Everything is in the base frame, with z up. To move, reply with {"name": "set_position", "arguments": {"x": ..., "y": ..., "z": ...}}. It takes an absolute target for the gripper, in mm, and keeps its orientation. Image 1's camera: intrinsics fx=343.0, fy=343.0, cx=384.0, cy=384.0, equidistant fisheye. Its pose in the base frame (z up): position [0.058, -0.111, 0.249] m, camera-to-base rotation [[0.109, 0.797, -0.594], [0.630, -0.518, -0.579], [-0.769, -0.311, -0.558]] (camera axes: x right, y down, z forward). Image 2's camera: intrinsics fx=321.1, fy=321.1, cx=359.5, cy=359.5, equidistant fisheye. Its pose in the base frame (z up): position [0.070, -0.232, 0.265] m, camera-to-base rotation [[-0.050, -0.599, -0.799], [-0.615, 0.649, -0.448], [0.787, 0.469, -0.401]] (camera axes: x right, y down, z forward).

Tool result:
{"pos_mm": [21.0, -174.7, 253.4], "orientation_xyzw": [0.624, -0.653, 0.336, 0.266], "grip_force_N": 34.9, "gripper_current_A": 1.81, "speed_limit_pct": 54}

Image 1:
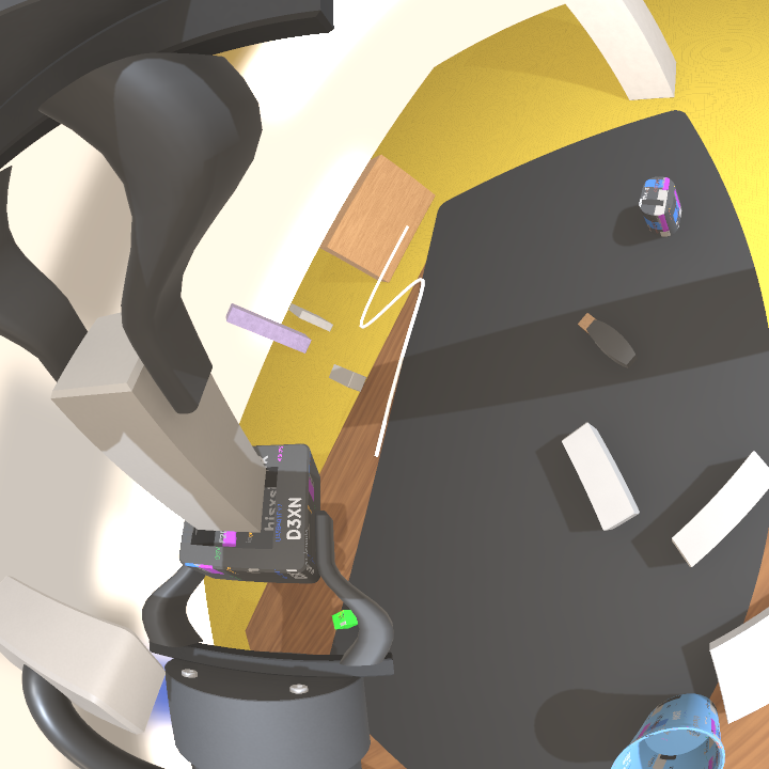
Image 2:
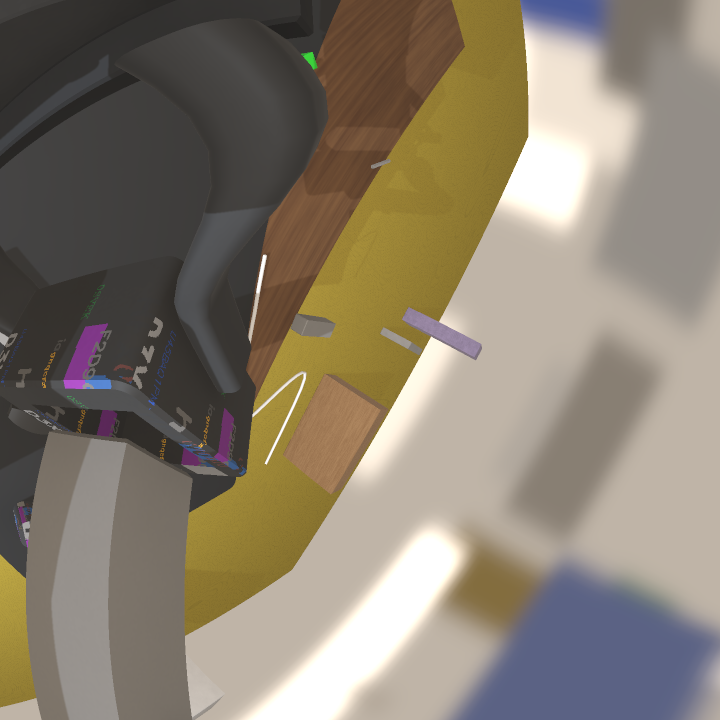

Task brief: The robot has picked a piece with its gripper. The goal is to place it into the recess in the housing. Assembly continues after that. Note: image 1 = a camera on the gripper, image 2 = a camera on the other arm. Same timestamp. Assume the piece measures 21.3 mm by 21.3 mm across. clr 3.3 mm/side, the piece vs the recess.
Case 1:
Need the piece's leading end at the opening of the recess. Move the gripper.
{"name": "set_position", "arguments": {"x": 22.1, "y": -176.7, "z": 252.3}}
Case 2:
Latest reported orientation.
[0.624, -0.653, 0.336, 0.266]
